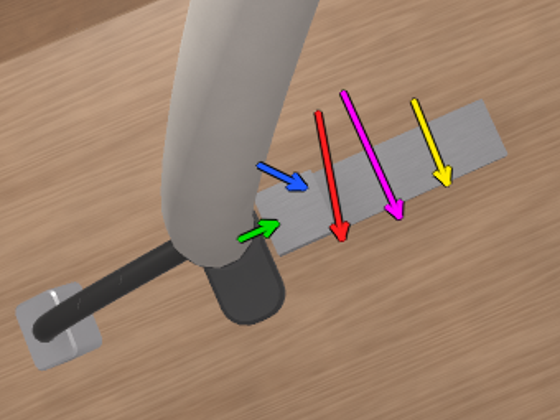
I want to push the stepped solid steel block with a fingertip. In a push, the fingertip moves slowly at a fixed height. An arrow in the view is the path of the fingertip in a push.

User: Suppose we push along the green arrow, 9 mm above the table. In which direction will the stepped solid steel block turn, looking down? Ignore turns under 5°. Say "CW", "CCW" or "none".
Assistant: none
